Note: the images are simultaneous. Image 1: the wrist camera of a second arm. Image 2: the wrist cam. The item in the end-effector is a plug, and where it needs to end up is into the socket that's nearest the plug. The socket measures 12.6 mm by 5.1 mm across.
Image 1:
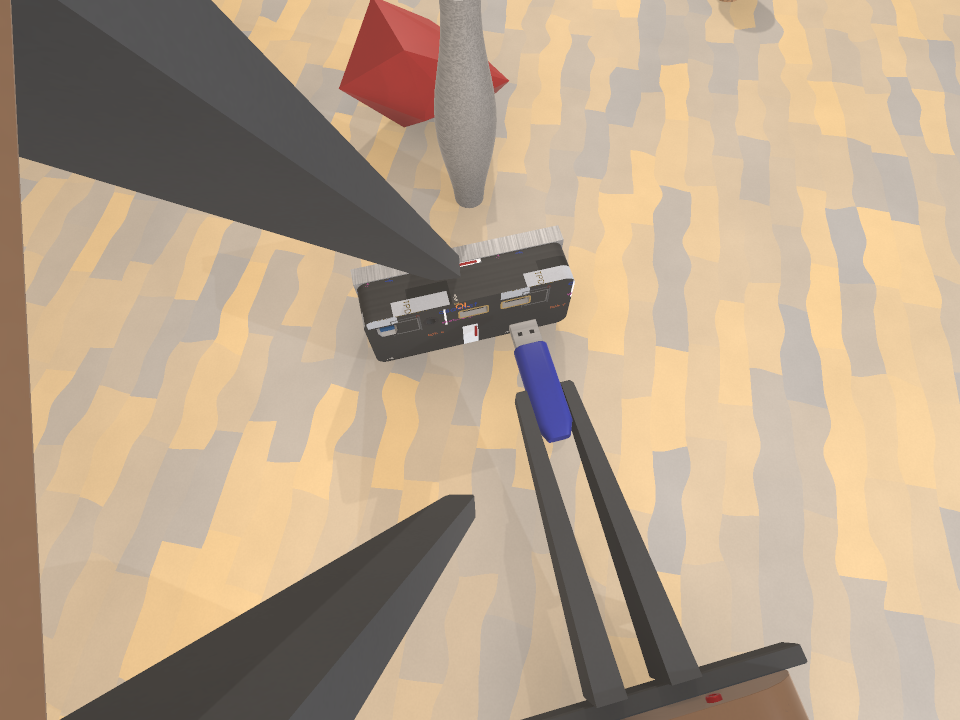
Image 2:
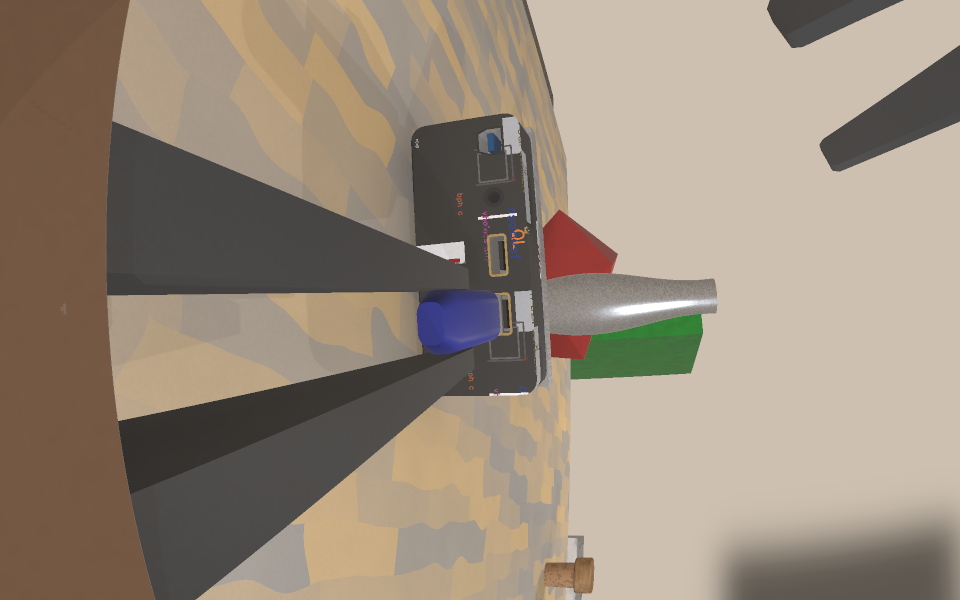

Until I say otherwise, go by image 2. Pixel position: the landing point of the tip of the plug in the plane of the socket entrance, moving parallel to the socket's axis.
(503, 312)
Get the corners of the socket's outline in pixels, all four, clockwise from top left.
(492, 295), (507, 294), (510, 332), (495, 333)
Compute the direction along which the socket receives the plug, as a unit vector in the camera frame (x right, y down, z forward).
[0.27, 0.00, 0.96]
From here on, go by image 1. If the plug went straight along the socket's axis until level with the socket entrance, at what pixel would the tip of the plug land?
(514, 301)
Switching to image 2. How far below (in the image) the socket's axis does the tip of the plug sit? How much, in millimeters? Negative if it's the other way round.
-0.5
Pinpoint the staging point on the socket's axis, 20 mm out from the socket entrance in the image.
(485, 316)
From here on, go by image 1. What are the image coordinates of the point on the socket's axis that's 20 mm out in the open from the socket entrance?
(528, 340)
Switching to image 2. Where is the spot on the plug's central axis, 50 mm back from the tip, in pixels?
(437, 322)
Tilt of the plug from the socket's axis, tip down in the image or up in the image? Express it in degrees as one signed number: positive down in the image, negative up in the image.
0
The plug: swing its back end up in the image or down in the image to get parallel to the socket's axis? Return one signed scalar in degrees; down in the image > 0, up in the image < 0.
0
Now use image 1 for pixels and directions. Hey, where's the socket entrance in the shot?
(515, 302)
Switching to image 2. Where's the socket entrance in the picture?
(501, 314)
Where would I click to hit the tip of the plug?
(494, 314)
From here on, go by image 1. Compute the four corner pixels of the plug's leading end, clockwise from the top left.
(509, 324), (535, 318), (534, 323), (508, 329)
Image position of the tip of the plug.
(522, 324)
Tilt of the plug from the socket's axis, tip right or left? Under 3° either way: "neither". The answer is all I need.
neither
